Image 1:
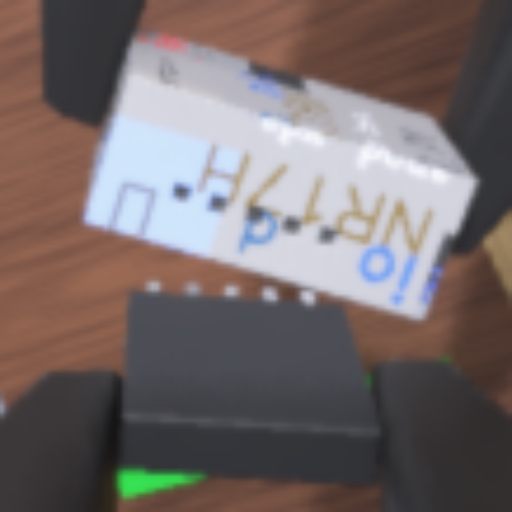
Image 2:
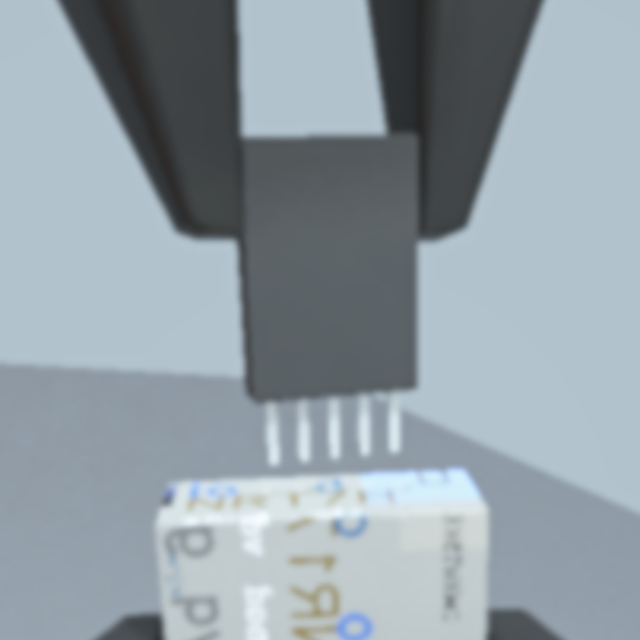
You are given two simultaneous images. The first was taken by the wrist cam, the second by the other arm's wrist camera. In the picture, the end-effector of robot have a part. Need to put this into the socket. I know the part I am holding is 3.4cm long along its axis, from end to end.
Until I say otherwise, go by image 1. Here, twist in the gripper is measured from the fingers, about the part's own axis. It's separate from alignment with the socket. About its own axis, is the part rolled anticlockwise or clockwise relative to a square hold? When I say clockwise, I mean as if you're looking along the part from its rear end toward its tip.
Clockwise
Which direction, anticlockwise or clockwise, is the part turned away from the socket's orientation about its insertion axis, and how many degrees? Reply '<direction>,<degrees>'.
anticlockwise,12.8
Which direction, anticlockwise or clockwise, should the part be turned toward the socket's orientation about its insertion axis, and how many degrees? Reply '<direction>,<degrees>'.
clockwise,12.8
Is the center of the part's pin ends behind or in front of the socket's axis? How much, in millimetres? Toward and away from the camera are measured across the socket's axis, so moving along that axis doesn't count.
Behind, 6 mm
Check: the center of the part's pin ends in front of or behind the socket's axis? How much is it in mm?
Behind, 6 mm
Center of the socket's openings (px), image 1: x=255, y=216
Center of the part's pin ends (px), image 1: x=230, y=292
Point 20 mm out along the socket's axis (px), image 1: x=270, y=289
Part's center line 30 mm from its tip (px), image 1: x=248, y=430
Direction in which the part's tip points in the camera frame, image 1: [-0.04, -0.33, 0.94]
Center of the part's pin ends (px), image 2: x=334, y=456
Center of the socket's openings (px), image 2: x=336, y=489
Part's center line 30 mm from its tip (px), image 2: x=325, y=174
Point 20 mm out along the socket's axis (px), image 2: x=330, y=298
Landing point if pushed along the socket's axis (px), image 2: x=334, y=470
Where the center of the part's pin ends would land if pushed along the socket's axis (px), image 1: x=229, y=286
